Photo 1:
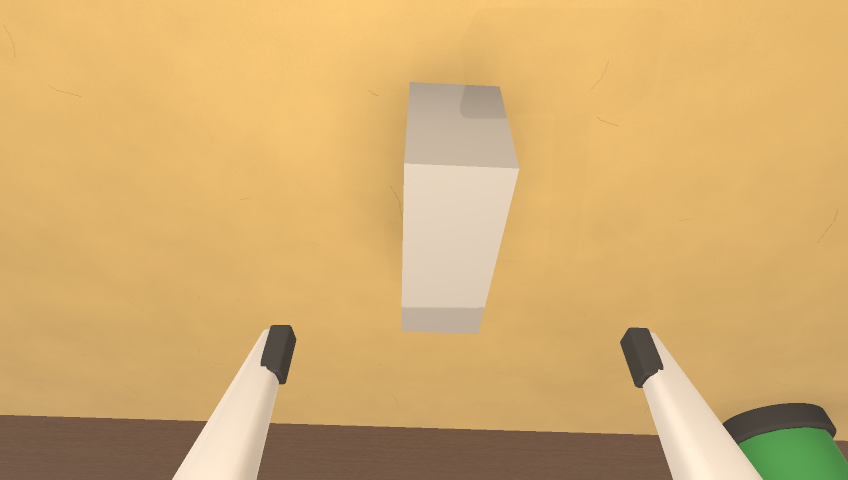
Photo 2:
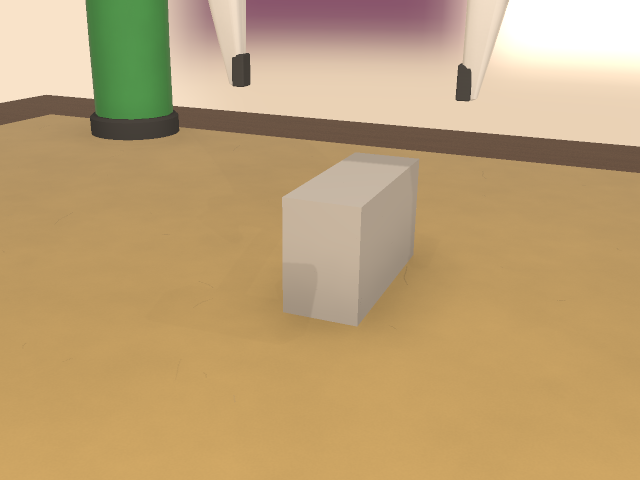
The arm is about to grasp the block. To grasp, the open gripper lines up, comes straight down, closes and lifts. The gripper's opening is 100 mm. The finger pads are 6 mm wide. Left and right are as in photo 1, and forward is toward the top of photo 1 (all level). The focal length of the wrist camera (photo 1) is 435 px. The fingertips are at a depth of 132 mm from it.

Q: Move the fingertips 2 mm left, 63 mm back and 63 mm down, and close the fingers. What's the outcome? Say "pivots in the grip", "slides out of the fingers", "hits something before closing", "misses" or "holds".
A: holds

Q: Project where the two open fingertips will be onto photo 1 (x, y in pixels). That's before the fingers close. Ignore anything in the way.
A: (342, 293) and (539, 294)

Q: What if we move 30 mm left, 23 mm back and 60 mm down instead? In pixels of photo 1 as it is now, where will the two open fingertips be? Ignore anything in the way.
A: (267, 242) and (494, 244)

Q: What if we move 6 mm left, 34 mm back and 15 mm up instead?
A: (289, 424) and (585, 427)

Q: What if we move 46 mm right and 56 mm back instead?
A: (440, 410) and (693, 412)

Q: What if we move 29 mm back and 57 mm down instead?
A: (336, 257) and (561, 259)

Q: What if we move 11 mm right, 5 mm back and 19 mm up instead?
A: (320, 401) and (676, 404)

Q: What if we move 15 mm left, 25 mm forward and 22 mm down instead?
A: (241, 221) and (575, 223)

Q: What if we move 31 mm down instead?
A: (313, 257) and (596, 259)

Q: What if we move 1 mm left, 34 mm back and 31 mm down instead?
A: (326, 311) and (569, 313)
